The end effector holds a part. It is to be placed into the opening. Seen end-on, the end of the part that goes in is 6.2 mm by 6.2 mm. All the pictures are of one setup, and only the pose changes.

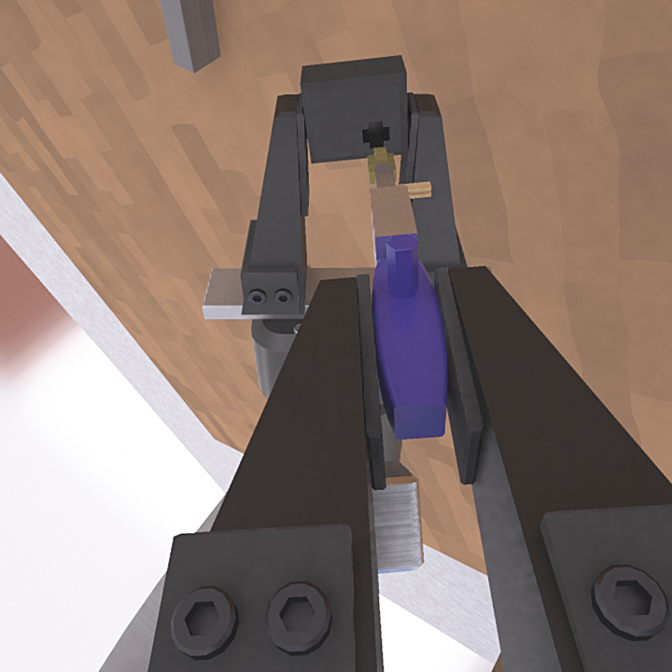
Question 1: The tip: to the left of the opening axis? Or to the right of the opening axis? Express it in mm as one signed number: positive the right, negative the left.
0.1
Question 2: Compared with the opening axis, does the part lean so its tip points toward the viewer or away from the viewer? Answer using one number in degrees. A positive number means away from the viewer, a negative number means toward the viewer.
0
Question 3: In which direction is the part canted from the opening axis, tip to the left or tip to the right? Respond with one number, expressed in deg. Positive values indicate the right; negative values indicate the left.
0
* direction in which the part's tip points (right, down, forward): [-0.01, -0.67, 0.74]

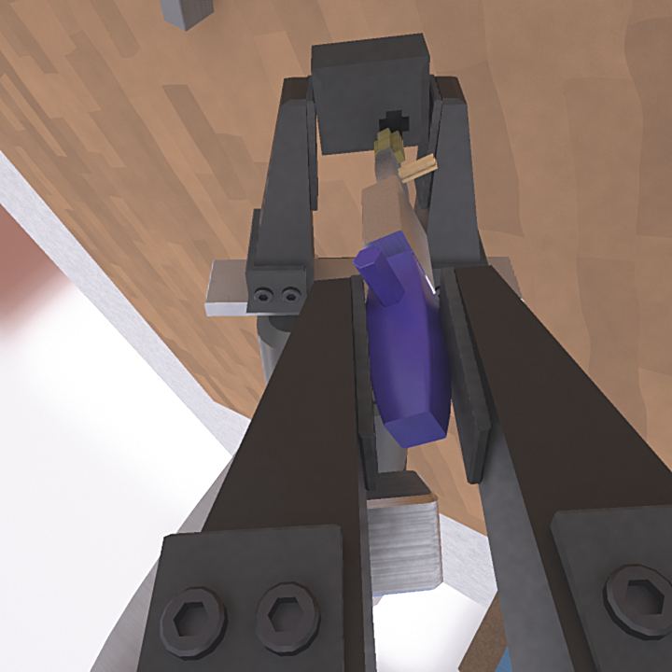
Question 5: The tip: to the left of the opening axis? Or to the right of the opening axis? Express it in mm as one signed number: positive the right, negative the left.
-2.0
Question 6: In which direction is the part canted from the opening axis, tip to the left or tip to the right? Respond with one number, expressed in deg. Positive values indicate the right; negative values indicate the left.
2
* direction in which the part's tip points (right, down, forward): [0.02, -0.73, 0.68]
